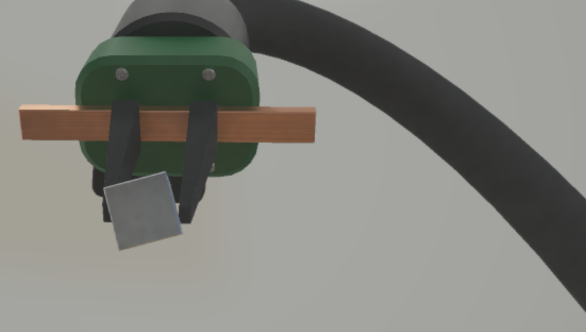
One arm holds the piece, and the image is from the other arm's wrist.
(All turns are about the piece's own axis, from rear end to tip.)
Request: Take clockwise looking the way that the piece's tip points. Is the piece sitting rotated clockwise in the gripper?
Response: yes

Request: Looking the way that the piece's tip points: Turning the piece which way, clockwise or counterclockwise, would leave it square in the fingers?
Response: counterclockwise
